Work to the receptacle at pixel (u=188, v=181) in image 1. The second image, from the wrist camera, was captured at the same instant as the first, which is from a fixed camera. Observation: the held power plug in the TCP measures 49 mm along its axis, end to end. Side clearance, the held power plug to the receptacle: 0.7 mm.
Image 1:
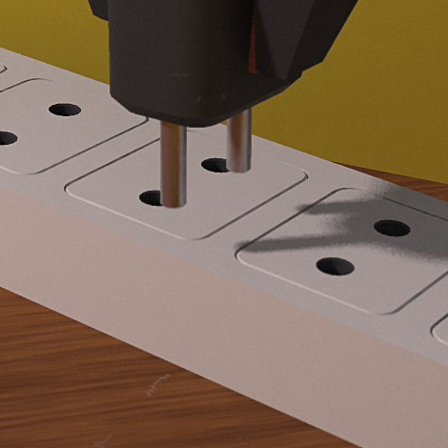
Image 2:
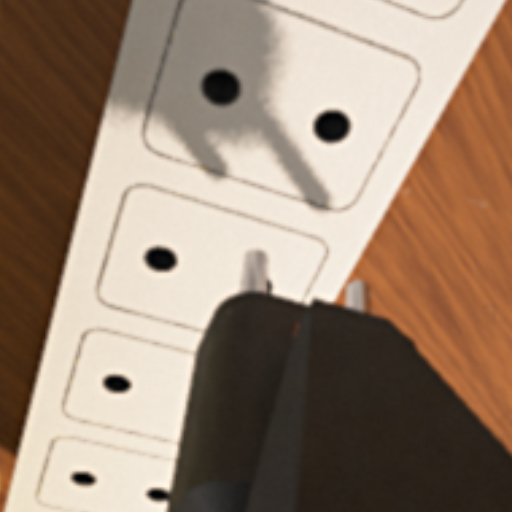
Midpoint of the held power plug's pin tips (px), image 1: (206, 187)
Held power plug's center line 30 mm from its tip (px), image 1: (207, 16)
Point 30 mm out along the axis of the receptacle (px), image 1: (199, 26)
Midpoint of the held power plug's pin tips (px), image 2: (308, 271)
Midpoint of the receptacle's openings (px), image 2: (209, 273)
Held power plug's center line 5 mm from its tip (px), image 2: (307, 292)
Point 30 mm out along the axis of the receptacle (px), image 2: (189, 399)
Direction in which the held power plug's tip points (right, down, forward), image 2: [0.03, -0.64, 0.77]
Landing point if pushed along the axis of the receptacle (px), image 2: (307, 241)
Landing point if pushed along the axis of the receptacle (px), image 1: (203, 232)
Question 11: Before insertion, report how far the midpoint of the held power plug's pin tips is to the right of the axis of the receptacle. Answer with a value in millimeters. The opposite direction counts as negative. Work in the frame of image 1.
3
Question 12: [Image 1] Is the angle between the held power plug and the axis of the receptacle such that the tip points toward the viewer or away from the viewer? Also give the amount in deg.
Toward, 3 degrees
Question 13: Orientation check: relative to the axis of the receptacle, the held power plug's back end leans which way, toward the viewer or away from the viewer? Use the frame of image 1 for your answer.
Away
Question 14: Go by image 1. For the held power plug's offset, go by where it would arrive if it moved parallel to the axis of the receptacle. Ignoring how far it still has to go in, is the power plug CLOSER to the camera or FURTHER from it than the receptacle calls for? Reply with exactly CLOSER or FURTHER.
CLOSER
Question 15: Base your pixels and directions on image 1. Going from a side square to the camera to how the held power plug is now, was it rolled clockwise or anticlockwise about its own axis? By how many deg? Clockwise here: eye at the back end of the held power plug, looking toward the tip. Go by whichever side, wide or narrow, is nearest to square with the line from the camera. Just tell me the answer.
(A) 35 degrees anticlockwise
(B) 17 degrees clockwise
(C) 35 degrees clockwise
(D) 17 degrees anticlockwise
C
